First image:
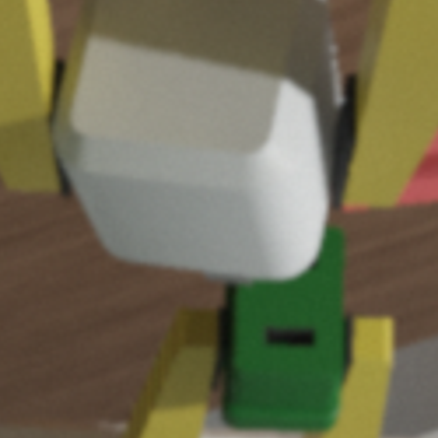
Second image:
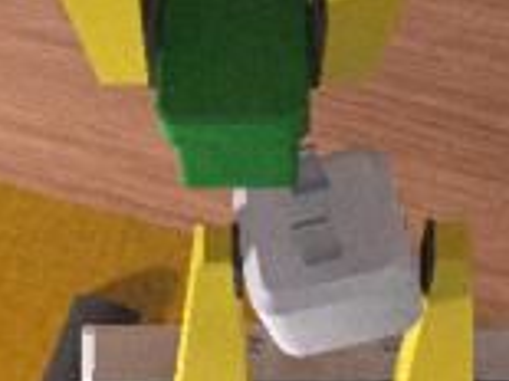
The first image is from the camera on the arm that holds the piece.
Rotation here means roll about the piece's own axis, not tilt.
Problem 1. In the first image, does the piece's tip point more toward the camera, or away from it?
away
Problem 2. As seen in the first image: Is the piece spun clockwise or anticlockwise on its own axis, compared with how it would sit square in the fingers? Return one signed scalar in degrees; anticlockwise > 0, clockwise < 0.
-10
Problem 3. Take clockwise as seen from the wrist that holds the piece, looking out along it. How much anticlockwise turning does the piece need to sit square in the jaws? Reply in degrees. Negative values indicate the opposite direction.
+10
